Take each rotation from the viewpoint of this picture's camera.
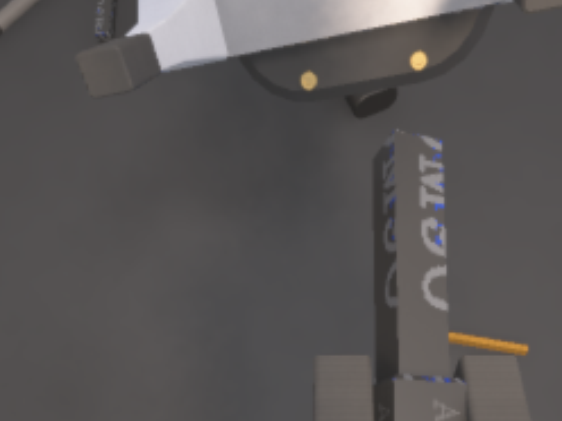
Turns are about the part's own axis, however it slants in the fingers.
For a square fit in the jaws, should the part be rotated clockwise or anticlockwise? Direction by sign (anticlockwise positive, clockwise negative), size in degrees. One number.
18
